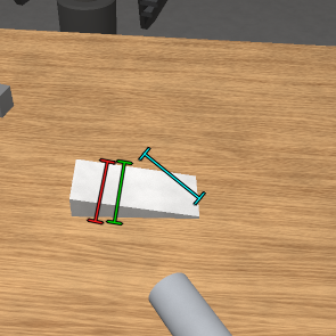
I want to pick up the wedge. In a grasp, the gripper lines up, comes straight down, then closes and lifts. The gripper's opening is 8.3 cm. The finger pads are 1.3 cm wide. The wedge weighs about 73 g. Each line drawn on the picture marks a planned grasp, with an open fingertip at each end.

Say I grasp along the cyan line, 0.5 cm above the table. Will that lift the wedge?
No.
